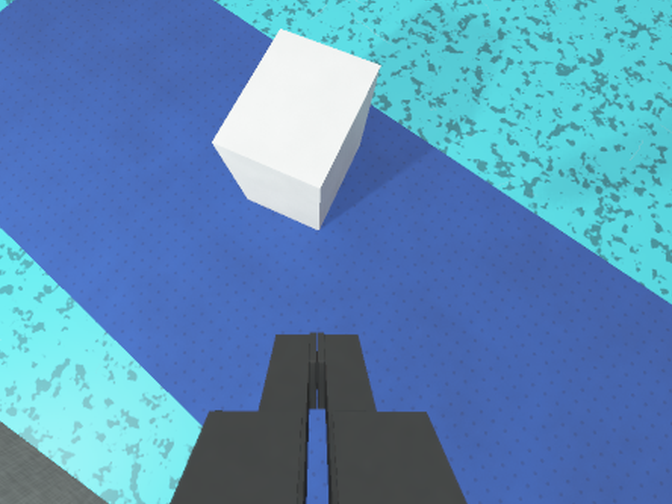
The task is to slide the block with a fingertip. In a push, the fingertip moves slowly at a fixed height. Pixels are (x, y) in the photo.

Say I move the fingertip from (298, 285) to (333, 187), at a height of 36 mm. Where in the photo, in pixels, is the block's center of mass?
(302, 144)

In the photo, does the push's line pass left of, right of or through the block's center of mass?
Right of it

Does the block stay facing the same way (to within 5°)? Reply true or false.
false
